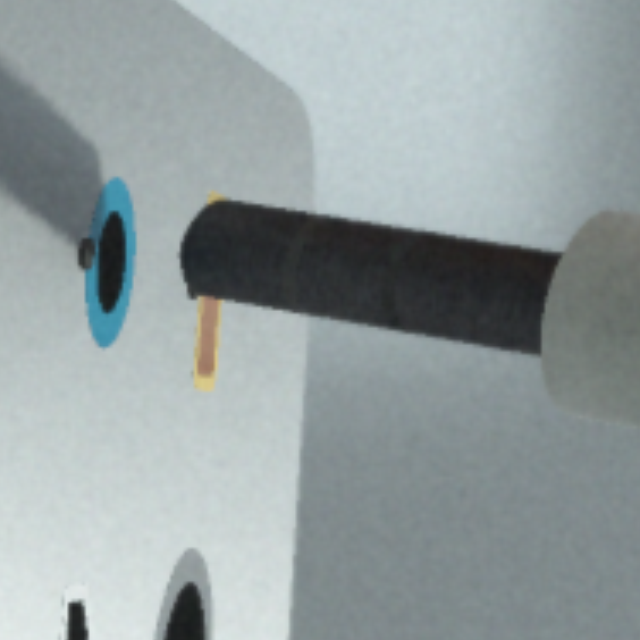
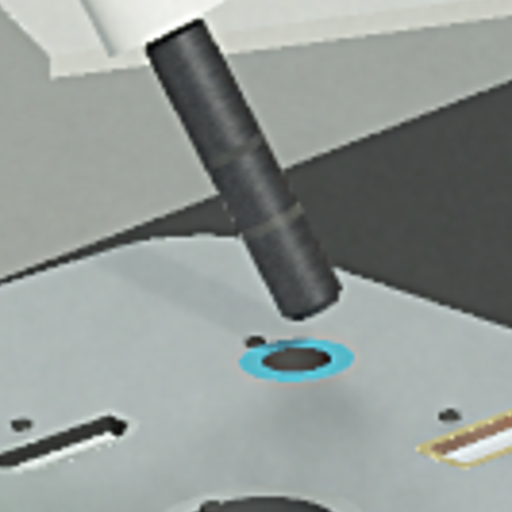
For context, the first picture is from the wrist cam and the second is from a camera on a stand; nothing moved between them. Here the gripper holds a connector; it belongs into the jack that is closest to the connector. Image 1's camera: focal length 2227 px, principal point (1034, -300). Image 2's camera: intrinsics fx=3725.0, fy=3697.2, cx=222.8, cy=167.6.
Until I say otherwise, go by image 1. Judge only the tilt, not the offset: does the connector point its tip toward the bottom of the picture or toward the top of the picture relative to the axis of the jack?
Up
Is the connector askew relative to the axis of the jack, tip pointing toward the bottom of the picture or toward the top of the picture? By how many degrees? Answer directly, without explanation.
Up, 9 degrees
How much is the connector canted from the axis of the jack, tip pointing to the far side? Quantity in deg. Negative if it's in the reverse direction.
25
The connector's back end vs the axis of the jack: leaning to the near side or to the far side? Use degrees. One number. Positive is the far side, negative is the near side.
-25
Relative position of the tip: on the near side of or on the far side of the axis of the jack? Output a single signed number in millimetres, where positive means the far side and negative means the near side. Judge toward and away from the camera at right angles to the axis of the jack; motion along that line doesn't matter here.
2.1
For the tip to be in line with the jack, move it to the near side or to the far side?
Near side
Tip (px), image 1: (202, 245)
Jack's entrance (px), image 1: (110, 262)
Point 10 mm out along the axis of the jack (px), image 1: (269, 257)
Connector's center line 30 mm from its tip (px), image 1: (596, 311)
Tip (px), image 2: (317, 310)
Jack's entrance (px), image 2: (296, 360)
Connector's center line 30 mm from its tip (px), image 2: (169, 26)
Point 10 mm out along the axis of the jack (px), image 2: (291, 260)
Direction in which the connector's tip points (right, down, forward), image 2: [0.46, 0.88, 0.10]
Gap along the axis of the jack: 5.2 mm
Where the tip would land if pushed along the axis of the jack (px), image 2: (319, 362)
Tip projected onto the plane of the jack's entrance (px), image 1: (121, 247)
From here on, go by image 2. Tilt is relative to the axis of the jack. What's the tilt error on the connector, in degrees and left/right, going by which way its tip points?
24° right
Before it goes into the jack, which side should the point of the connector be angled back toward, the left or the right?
It should be angled back toward the left.
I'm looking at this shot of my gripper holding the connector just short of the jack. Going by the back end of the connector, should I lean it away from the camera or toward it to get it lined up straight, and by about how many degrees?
Toward the camera, 12°
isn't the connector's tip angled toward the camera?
yes
